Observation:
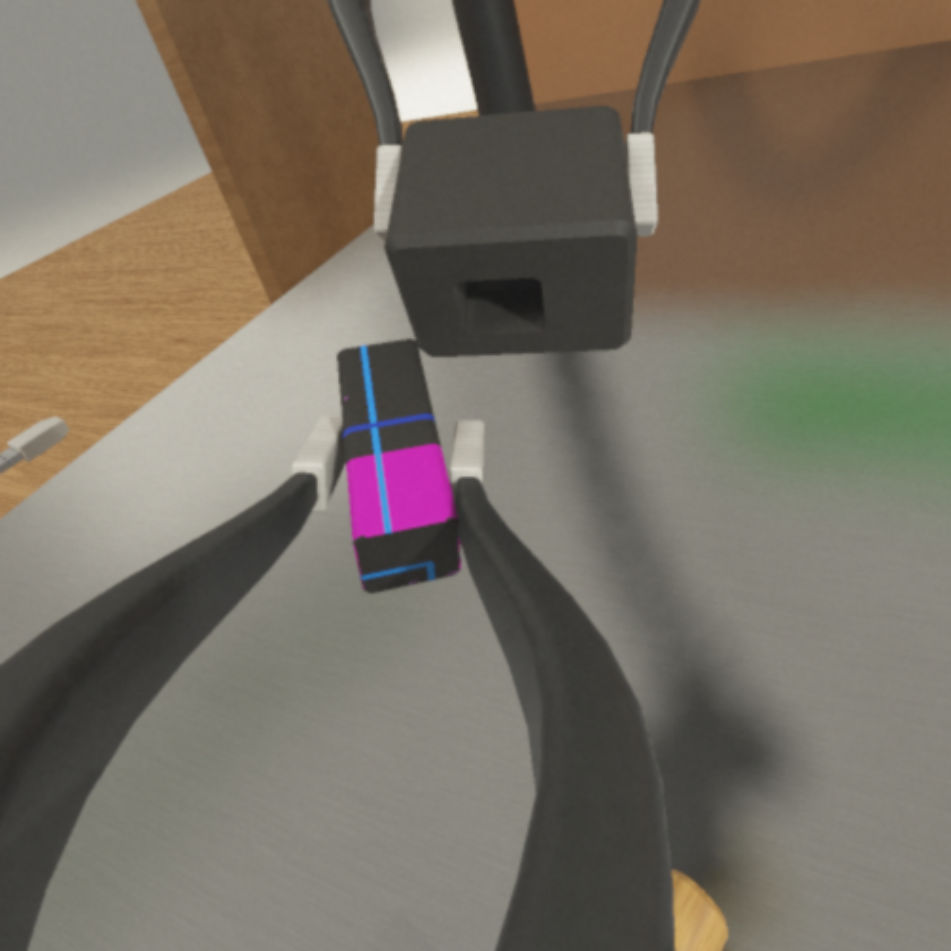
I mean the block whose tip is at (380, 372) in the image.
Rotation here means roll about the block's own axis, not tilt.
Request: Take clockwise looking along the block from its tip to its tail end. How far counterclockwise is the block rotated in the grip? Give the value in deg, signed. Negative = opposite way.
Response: -1.6
